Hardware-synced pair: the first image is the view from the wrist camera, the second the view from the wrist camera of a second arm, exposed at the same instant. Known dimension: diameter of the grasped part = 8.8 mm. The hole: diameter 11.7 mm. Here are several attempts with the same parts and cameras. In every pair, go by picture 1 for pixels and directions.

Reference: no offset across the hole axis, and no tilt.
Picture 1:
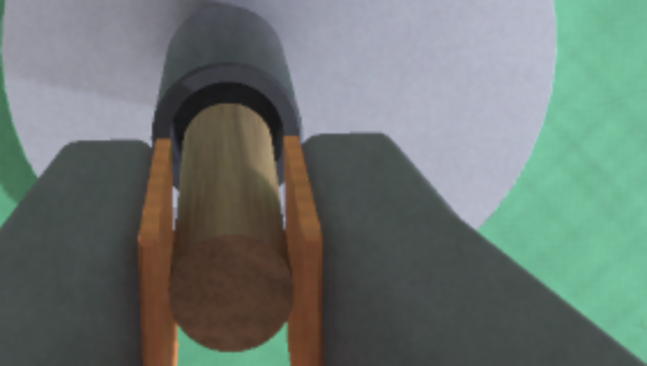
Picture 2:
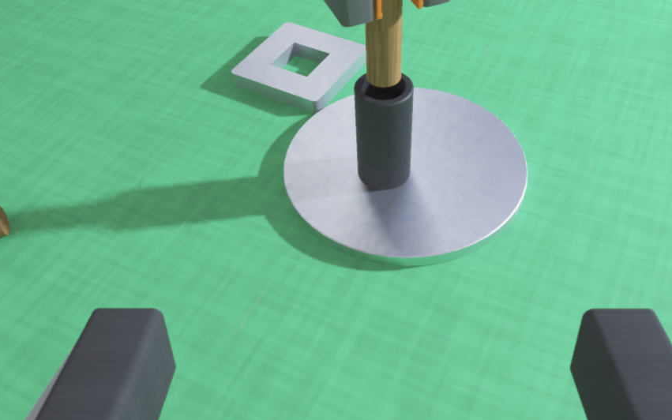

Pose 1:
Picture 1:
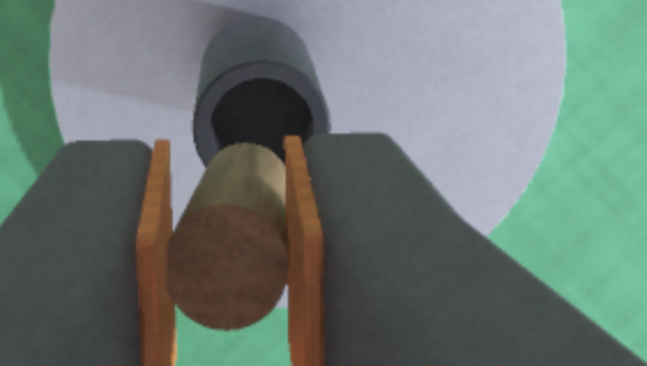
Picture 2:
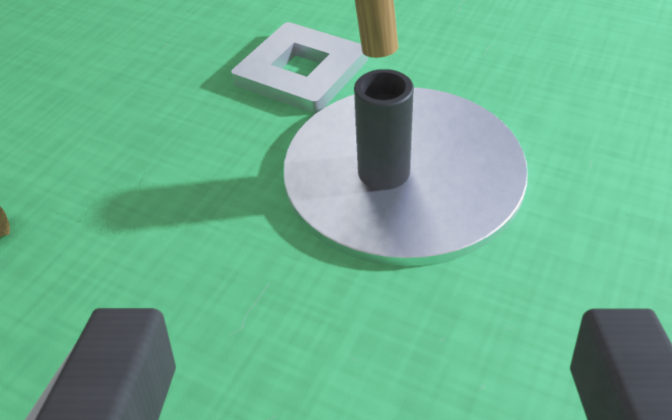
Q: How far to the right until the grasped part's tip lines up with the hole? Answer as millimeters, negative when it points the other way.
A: 2.1

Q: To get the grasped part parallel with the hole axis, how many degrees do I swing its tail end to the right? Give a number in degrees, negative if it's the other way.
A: 2.6

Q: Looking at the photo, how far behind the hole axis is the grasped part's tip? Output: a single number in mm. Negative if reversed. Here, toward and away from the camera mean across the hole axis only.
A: 2.3
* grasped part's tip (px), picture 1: [245, 187]
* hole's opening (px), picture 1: [261, 129]
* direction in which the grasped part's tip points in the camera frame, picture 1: [0.04, 0.03, 1.00]

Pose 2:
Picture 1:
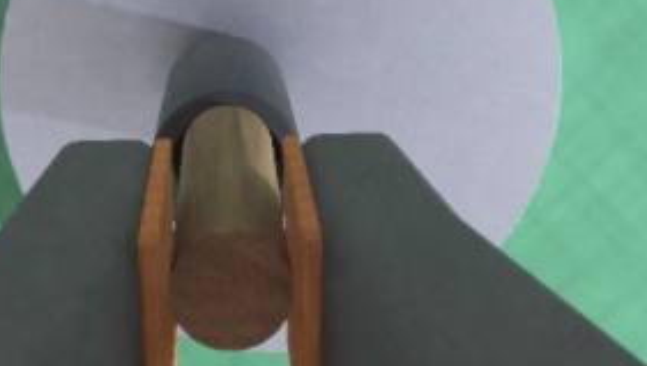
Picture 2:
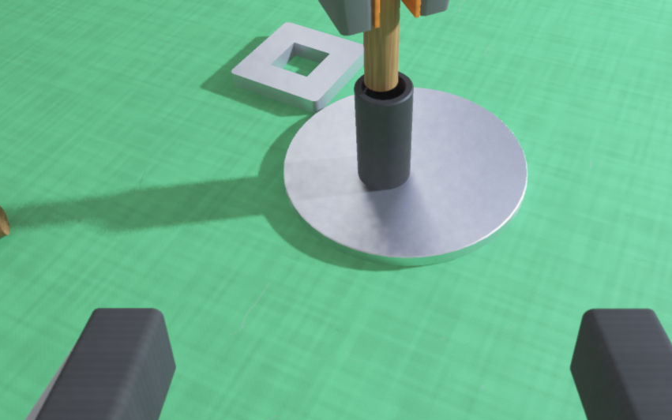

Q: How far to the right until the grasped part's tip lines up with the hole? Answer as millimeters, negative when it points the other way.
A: -0.1

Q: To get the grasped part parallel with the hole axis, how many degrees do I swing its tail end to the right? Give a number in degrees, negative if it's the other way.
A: 0.0

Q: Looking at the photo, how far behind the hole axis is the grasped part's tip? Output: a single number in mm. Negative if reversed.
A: -2.0
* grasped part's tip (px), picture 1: [227, 148]
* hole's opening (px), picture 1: [227, 167]
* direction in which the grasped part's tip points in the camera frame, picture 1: [-0.03, -0.14, 0.99]
